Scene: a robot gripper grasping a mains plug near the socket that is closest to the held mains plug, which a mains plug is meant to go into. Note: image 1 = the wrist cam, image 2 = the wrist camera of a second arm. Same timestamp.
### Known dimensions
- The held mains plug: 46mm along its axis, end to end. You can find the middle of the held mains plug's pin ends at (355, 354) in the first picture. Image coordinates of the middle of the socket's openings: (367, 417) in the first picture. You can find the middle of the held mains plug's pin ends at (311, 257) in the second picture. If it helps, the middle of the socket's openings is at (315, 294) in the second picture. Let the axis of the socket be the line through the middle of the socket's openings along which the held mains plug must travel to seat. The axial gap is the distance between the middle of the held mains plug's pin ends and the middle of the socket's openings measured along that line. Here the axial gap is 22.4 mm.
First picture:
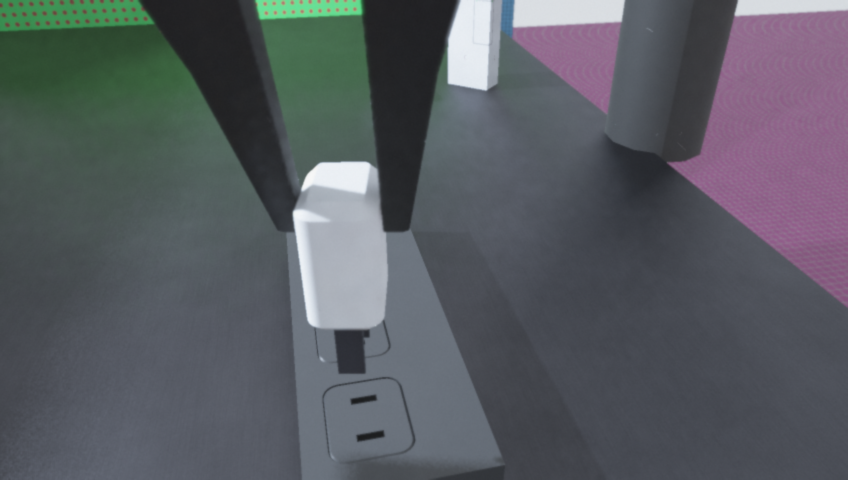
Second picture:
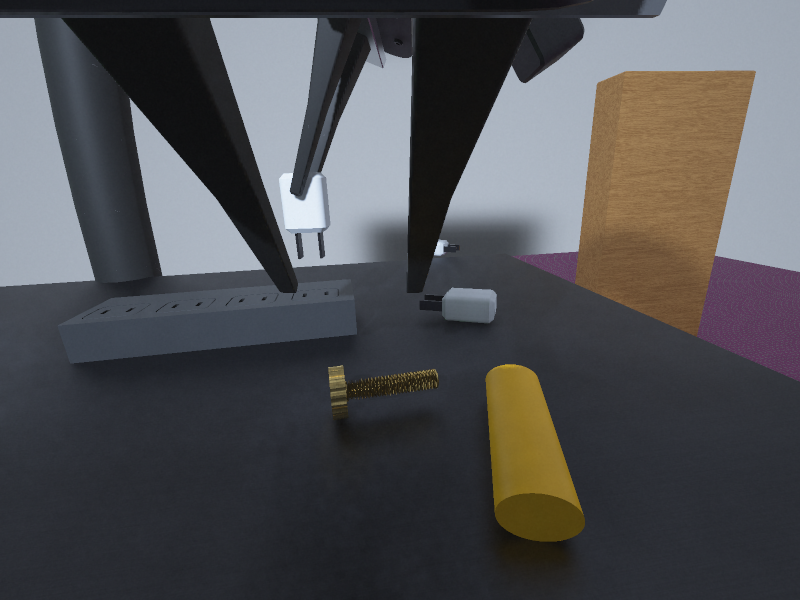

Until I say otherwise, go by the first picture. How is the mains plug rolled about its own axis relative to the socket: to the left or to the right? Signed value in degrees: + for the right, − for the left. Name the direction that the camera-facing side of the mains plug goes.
-12
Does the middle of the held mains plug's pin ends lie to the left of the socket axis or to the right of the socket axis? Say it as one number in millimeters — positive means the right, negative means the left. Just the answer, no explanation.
-2
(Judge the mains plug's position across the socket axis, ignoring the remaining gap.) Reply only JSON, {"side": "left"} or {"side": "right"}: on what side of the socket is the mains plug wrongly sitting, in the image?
{"side": "left"}
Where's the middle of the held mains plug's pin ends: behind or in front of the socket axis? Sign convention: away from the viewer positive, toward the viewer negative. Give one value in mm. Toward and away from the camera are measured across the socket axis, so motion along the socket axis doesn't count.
0
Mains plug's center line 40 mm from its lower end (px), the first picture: (342, 209)
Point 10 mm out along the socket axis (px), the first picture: (364, 389)
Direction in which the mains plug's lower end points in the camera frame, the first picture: [0.01, 0.85, 0.52]
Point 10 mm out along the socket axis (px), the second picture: (313, 278)
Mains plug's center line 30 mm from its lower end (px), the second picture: (305, 204)
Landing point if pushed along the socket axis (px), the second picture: (316, 294)
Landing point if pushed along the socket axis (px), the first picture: (360, 419)
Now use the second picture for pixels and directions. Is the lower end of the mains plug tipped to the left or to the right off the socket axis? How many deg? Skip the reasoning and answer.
0°
